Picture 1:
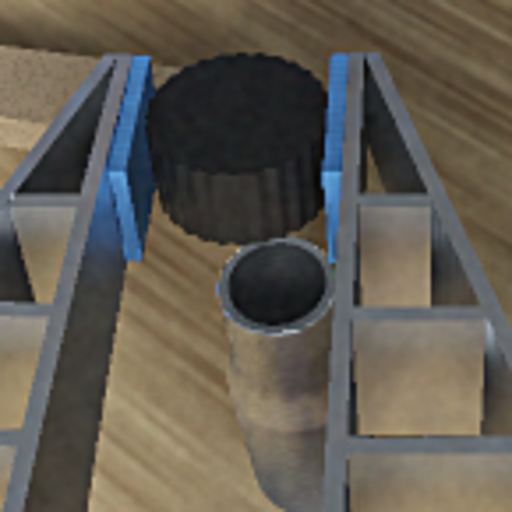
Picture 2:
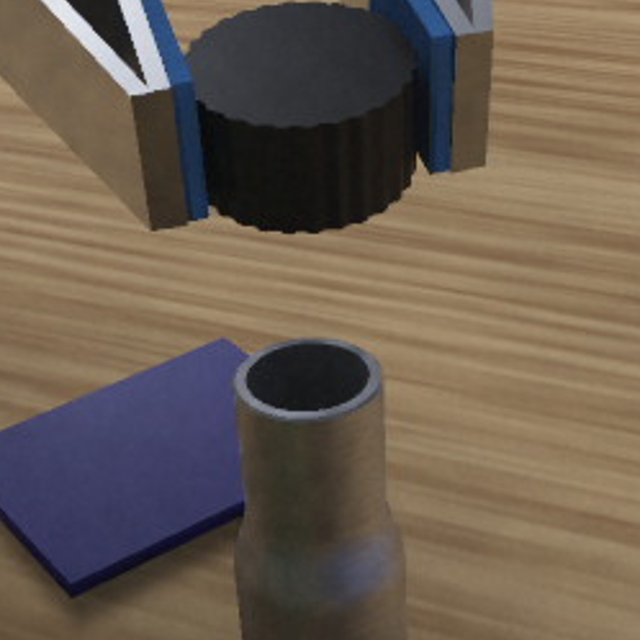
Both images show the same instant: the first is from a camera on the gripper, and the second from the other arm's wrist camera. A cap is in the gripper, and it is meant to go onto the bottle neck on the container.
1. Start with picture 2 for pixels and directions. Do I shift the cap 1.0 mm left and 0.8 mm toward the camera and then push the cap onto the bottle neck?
Not yet. Swing the cap's back end 10 degrees away from the camera, pivoting on its lower end. Then make that move, and push it straight on.
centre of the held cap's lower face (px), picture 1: [245, 181]
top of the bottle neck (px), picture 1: [276, 283]
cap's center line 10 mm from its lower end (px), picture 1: [238, 119]
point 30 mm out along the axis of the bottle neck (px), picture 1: [248, 145]
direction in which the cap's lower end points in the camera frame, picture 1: [0.01, 0.75, 0.66]
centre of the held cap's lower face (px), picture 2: [304, 165]
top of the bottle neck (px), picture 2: [307, 376]
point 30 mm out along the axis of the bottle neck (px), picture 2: [290, 107]
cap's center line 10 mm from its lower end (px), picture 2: [299, 73]
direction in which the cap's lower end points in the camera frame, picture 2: [0.05, 0.67, 0.74]
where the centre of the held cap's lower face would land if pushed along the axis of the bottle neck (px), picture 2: [316, 371]
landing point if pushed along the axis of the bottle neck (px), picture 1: [268, 286]
